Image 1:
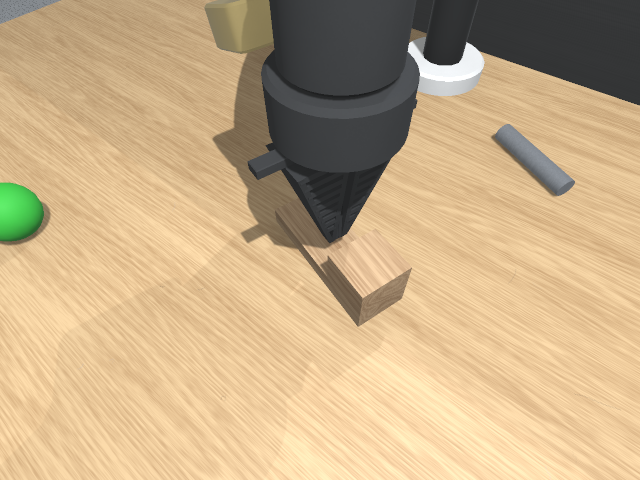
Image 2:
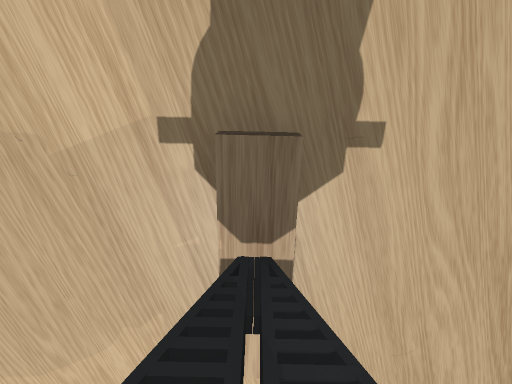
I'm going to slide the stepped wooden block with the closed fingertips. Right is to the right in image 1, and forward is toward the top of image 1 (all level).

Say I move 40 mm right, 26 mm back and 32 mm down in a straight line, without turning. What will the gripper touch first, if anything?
The stepped wooden block
